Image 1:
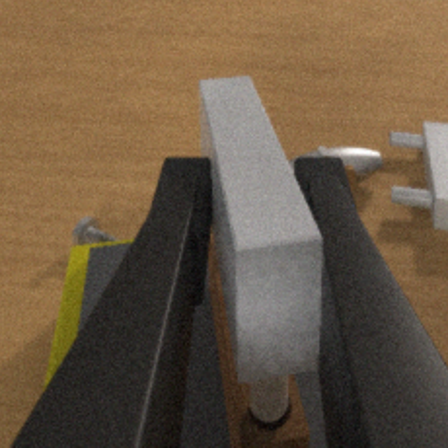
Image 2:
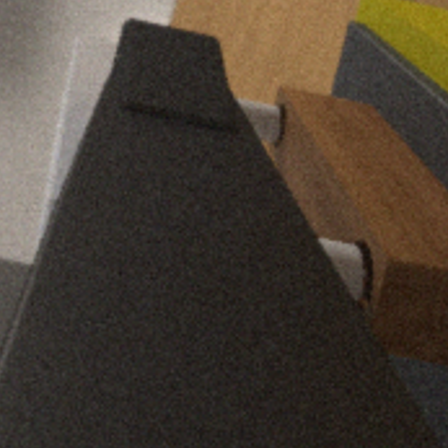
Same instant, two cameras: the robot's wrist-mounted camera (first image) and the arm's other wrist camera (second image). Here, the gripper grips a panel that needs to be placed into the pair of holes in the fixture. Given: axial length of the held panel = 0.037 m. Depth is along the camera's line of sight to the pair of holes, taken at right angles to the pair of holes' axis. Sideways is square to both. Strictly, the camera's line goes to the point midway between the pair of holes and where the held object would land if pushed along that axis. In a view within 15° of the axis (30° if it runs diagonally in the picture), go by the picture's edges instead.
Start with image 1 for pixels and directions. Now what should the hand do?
It's lined up and straight, so guide it straight in.
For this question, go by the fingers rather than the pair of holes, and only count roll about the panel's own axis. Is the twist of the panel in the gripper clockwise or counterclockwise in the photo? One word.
counterclockwise
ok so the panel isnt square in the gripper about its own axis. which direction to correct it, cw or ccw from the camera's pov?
cw
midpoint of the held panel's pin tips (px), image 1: (247, 306)
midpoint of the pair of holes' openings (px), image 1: (247, 307)
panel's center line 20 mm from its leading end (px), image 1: (245, 218)
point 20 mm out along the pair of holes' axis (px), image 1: (247, 219)
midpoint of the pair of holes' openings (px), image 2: (311, 185)
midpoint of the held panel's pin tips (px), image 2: (309, 185)
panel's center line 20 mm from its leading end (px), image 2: (174, 158)
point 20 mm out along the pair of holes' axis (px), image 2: (176, 156)
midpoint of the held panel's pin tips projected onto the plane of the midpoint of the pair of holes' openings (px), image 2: (311, 185)
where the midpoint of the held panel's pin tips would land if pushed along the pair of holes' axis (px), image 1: (247, 306)
